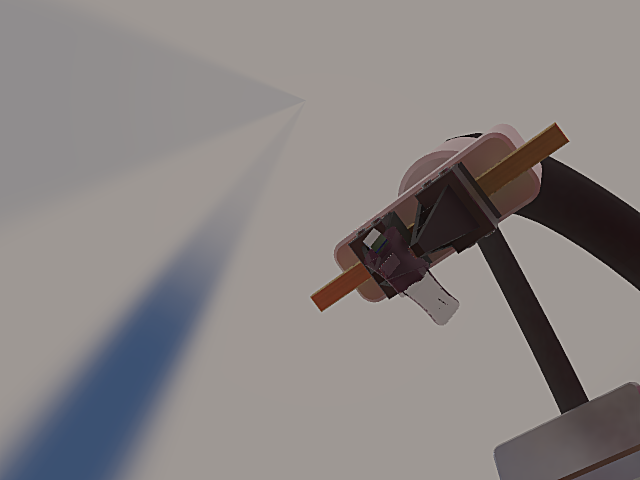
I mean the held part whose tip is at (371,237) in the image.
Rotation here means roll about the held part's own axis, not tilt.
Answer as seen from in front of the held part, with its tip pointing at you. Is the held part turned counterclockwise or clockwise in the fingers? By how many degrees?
Counterclockwise, 27 deg
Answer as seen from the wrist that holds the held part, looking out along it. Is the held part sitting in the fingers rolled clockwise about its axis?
Yes
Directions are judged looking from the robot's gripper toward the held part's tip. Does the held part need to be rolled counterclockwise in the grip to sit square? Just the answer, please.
Yes
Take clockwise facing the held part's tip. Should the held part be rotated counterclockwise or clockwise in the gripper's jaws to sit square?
Clockwise
